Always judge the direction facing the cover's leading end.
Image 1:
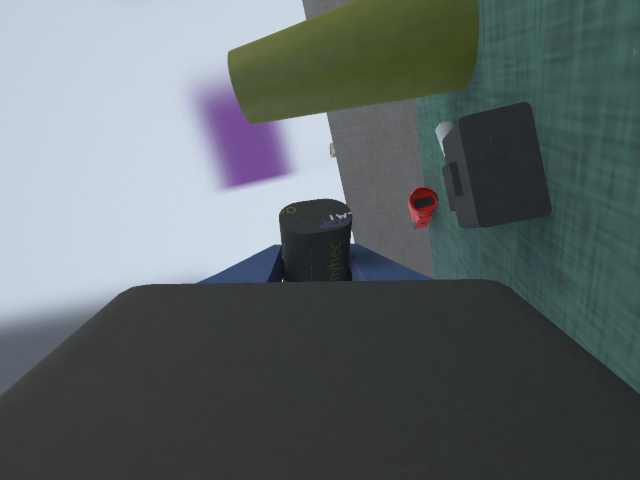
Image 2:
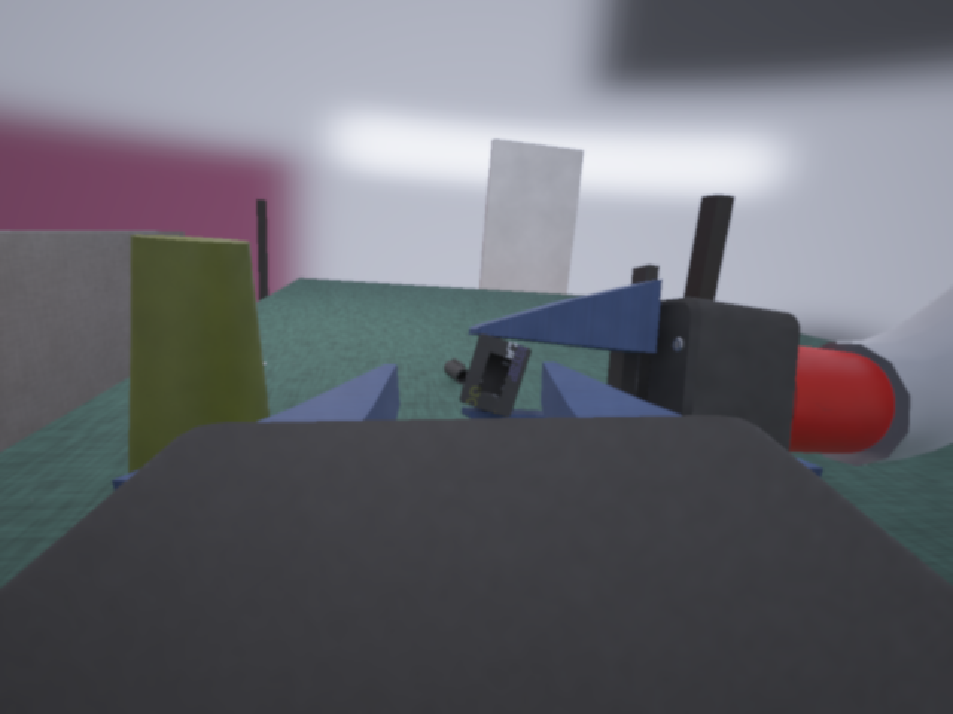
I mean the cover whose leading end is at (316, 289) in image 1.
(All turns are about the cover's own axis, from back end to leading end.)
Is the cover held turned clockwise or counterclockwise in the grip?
clockwise
